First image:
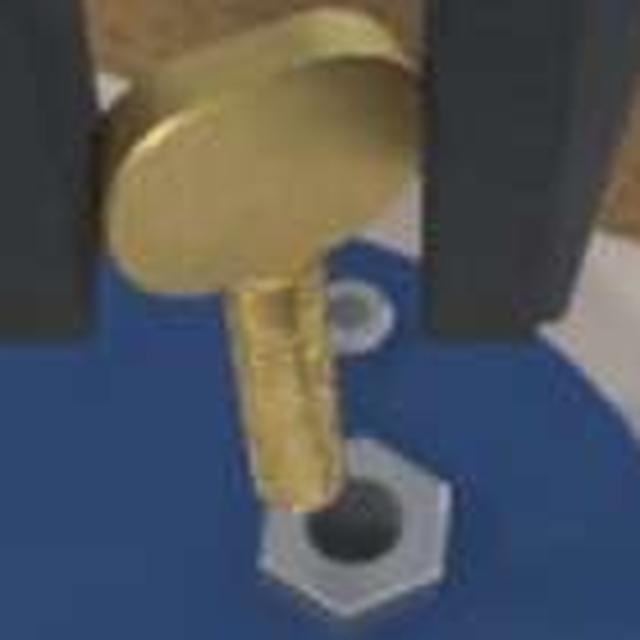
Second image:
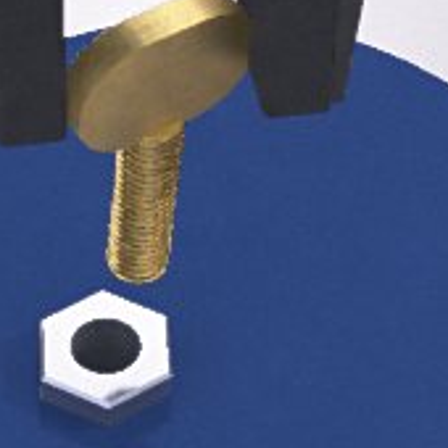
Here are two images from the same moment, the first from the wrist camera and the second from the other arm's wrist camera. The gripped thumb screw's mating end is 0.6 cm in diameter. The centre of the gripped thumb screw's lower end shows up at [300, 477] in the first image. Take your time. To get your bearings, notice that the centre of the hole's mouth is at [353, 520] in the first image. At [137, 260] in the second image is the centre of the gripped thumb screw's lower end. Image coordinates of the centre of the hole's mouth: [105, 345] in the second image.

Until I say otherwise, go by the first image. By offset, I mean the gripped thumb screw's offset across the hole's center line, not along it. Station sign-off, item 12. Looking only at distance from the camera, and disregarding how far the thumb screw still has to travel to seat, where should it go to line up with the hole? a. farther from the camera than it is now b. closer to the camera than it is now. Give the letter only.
a
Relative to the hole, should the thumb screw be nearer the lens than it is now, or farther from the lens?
Farther
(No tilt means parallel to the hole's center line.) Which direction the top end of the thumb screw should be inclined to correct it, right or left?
It should be inclined to the right.
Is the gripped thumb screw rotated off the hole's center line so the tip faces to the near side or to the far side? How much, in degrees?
near side, 4°
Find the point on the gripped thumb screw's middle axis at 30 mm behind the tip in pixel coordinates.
[253, 125]
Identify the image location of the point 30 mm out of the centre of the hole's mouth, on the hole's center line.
[340, 240]
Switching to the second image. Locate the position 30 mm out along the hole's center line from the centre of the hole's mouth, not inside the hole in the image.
[111, 133]
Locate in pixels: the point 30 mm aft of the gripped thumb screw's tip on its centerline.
[160, 51]
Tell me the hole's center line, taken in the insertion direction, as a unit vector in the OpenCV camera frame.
[-0.06, 0.72, 0.69]
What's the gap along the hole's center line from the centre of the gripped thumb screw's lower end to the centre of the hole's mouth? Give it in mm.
9 mm
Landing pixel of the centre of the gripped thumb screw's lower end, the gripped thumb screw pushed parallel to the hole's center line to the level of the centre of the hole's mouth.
[134, 323]
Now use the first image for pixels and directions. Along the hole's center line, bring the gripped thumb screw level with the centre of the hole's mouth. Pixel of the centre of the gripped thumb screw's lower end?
[307, 551]
